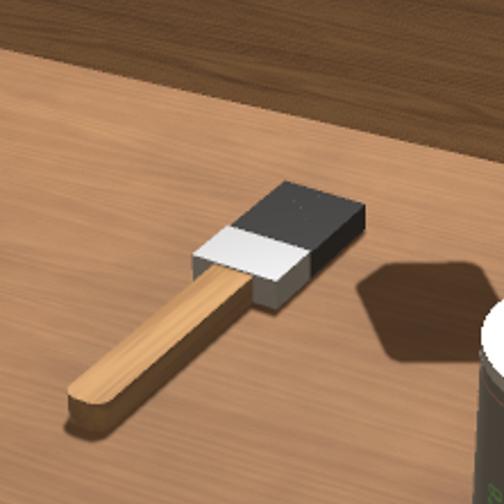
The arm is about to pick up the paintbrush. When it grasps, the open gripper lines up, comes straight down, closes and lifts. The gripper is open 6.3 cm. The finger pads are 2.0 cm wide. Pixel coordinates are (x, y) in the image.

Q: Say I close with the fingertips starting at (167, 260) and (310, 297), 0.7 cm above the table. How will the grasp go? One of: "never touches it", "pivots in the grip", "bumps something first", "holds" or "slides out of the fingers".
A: holds
